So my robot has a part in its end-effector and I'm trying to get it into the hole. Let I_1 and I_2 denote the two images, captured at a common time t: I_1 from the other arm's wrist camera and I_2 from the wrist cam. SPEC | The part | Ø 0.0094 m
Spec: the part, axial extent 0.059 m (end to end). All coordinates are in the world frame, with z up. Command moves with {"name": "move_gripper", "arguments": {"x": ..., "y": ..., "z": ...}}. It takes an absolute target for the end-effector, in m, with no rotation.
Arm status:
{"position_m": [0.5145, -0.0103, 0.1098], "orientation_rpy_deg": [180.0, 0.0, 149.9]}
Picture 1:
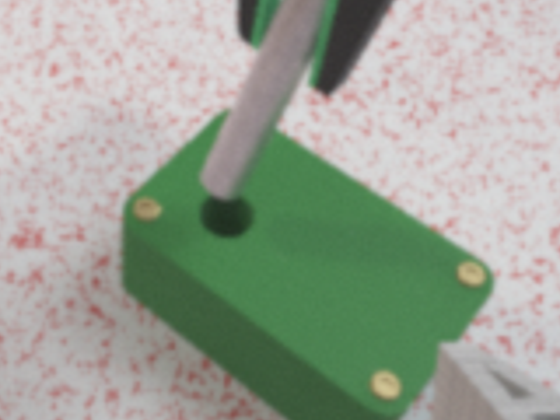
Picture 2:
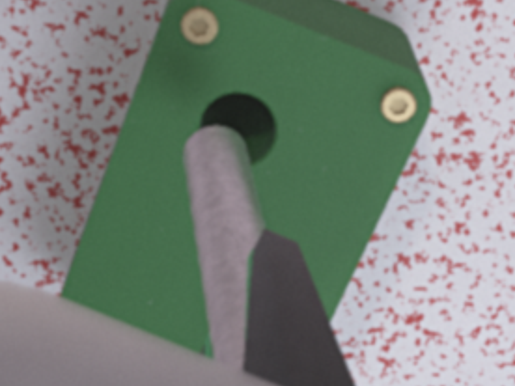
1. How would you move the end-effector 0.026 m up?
{"name": "move_gripper", "arguments": {"x": 0.5145, "y": -0.0103, "z": 0.1358}}
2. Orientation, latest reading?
[180.0, 0.0, 149.9]
